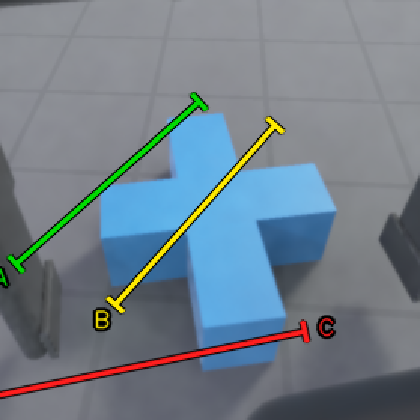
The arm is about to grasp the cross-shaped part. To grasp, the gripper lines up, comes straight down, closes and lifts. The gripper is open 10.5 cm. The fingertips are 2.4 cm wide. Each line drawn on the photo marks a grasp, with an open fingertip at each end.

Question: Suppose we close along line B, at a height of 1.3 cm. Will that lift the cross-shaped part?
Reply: Yes
